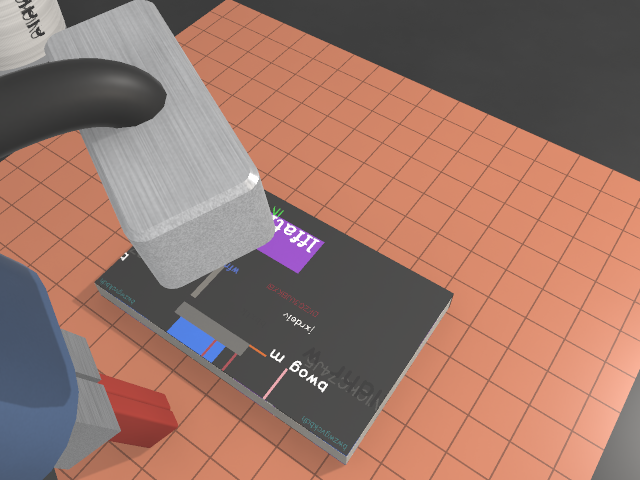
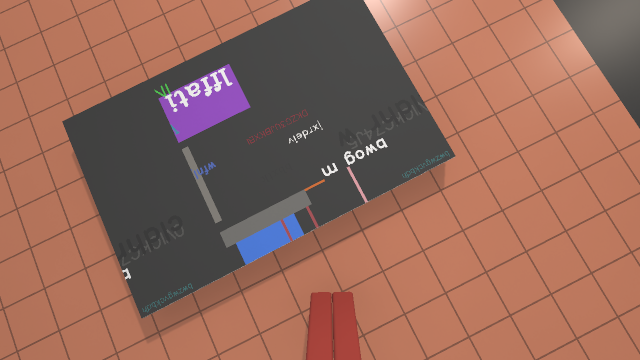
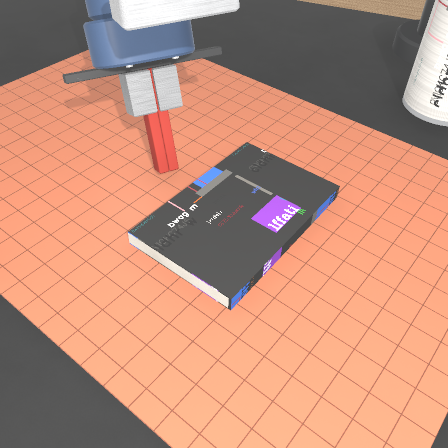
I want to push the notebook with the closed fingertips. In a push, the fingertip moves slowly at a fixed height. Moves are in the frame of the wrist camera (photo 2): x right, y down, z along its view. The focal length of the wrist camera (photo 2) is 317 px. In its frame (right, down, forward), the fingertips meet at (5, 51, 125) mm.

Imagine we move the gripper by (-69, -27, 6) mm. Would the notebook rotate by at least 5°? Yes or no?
Yes

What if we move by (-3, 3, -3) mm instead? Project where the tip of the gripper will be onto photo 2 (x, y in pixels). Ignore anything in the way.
(323, 318)
